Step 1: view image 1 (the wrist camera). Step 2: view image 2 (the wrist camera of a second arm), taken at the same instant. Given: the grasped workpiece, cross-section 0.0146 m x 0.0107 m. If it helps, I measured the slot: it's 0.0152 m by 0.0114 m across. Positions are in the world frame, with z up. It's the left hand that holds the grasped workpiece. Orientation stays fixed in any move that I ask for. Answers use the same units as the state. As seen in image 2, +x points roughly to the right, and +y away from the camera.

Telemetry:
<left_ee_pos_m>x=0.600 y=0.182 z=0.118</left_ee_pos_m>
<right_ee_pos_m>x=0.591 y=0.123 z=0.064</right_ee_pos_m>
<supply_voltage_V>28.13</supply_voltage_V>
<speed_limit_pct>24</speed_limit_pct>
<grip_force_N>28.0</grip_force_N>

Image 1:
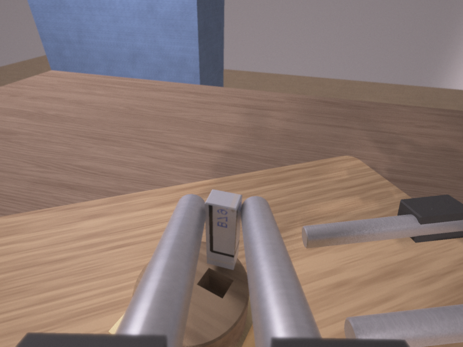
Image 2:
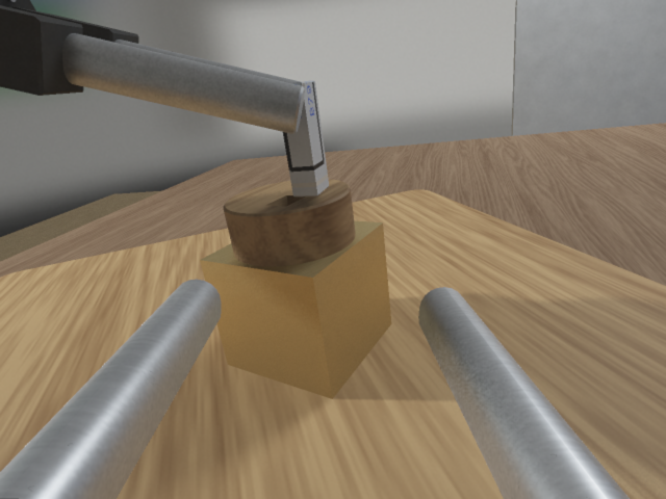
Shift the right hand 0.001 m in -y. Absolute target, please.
x=0.591 y=0.122 z=0.064
